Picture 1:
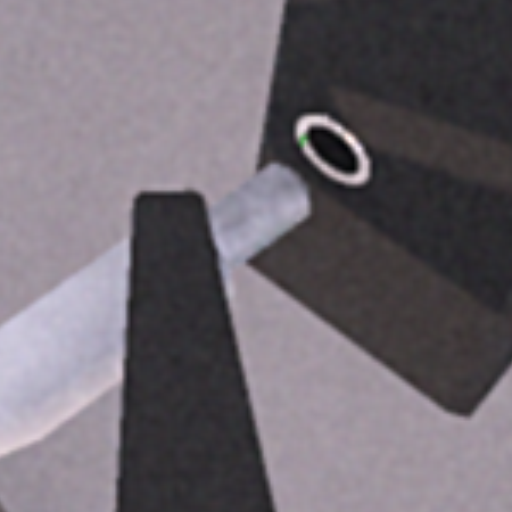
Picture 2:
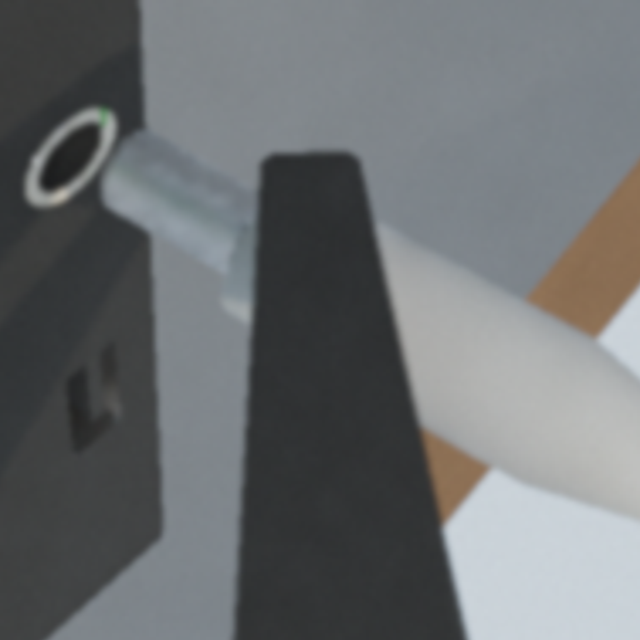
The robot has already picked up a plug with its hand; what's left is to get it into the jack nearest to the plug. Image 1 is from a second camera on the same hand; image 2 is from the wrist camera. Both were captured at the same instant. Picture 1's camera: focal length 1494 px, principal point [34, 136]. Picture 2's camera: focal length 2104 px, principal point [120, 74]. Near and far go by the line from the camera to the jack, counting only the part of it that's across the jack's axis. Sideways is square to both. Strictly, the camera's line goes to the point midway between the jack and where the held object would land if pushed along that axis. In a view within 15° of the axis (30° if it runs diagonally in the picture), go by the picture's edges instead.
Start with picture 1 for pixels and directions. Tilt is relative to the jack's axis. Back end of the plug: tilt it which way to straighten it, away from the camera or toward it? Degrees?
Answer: Toward the camera, 3.9°
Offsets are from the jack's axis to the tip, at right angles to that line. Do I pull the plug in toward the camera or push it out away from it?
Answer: Pull it in toward the camera, 2.5 mm.
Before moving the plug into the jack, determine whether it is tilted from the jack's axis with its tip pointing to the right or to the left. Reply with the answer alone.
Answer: Right
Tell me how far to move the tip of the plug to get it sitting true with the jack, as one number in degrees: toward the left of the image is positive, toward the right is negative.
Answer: 10.1°
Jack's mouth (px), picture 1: [332, 149]
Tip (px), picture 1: [295, 185]
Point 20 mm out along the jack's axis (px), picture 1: [186, 305]
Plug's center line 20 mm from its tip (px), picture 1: [115, 313]
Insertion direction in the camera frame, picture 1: [0.68, -0.63, 0.38]
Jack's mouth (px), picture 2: [70, 157]
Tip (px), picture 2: [119, 162]
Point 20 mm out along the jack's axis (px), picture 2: [294, 351]
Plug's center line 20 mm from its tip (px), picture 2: [391, 317]
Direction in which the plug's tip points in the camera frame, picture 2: [-0.81, -0.44, 0.40]
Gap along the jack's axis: 3.8 mm
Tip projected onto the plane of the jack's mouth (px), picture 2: [79, 128]
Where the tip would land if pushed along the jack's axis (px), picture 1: [321, 157]
